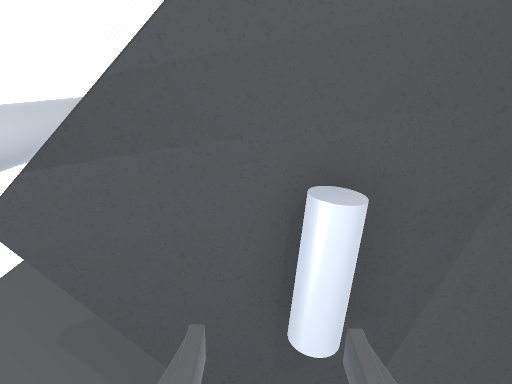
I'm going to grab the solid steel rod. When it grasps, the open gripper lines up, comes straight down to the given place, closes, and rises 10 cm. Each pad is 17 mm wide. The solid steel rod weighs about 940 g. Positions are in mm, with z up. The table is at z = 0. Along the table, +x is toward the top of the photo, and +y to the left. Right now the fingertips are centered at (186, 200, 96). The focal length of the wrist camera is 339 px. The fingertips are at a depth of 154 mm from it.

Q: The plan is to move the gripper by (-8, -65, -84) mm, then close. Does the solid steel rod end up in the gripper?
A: No

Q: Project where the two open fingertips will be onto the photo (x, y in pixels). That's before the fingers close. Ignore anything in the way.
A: (318, 264) and (409, 266)

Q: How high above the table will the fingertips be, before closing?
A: 12 mm
